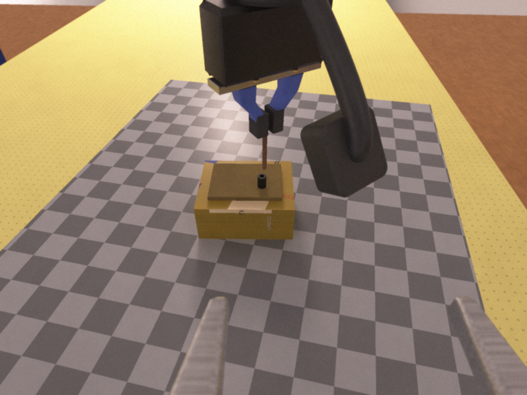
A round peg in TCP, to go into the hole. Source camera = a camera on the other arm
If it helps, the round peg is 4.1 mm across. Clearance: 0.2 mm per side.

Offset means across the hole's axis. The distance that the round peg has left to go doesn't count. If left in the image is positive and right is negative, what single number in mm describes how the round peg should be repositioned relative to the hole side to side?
+2 mm

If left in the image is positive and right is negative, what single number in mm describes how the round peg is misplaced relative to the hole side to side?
-2 mm
